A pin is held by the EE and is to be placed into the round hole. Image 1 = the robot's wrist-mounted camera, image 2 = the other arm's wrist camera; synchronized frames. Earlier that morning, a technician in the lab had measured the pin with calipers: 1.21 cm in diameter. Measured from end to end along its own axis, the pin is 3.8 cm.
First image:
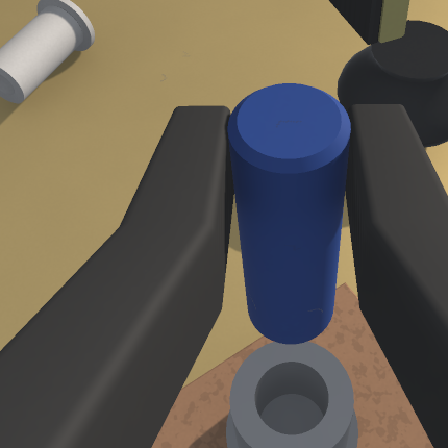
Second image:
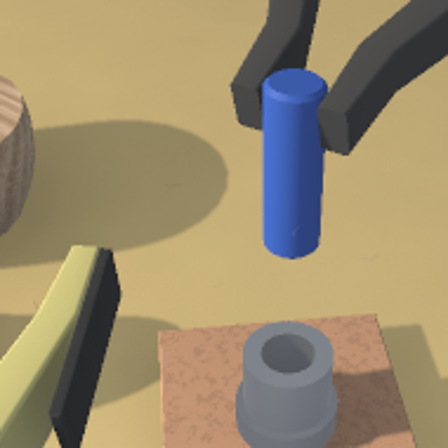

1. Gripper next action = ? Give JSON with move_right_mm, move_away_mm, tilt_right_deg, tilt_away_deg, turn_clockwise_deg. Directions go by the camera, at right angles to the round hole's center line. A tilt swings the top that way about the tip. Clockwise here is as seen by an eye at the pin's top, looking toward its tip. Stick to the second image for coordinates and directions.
{"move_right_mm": 0.0, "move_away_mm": 0.0, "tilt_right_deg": 0, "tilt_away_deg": 0, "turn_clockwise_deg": 0}
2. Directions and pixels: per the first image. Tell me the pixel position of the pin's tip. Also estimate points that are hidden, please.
[290, 307]
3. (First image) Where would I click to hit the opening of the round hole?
[291, 397]
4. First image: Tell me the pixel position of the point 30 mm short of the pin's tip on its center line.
[289, 171]
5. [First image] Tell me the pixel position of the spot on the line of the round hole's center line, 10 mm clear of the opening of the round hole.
[291, 374]
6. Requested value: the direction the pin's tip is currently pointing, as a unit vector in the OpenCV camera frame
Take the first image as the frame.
[0.01, 0.64, 0.77]
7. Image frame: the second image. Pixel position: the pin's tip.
[291, 243]
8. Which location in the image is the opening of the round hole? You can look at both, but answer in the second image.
[288, 353]
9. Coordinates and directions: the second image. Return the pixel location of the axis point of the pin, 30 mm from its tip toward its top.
[294, 120]
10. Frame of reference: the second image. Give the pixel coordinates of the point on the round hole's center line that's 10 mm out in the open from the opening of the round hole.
[289, 323]
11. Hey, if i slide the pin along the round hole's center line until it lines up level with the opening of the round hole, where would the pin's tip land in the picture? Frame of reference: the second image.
[288, 353]
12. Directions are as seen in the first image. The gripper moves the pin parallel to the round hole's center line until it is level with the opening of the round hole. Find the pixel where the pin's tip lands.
[291, 397]
